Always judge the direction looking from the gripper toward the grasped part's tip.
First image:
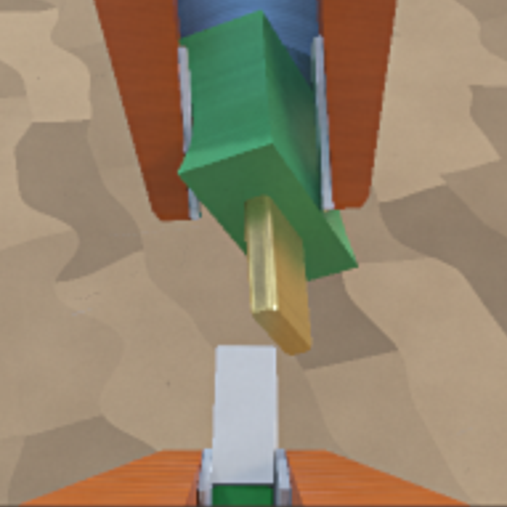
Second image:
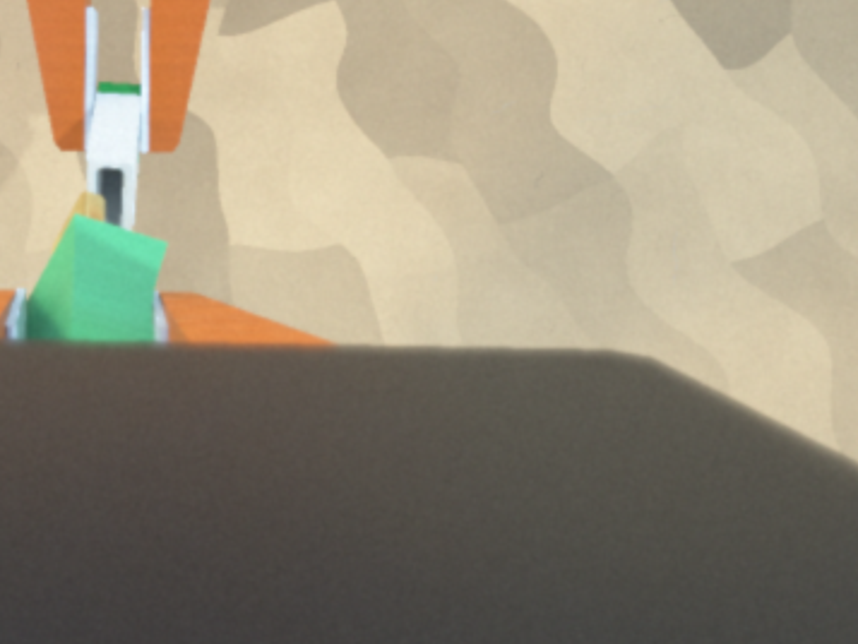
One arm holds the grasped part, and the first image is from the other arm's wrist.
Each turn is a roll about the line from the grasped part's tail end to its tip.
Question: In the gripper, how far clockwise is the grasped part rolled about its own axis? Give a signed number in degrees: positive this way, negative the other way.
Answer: 22
